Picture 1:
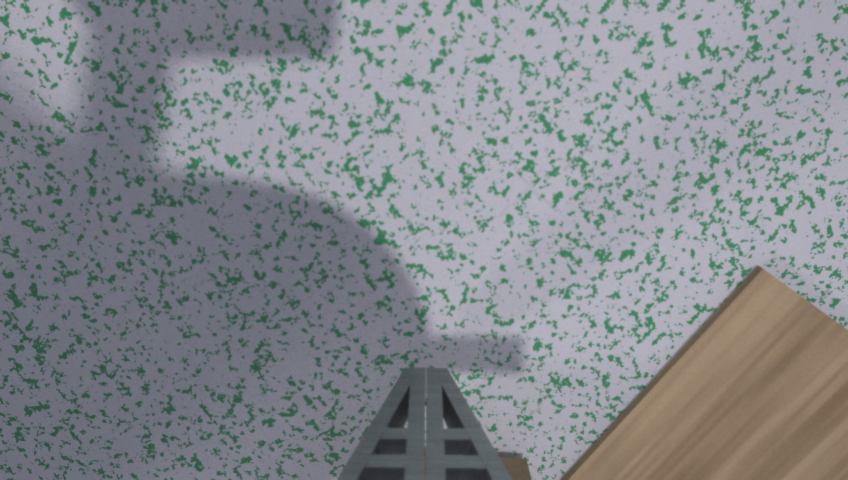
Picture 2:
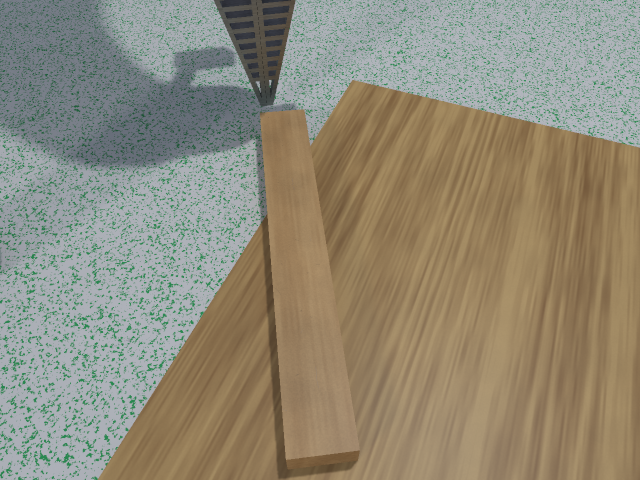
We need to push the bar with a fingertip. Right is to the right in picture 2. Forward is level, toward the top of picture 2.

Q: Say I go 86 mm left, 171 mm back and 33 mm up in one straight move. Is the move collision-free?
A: Yes
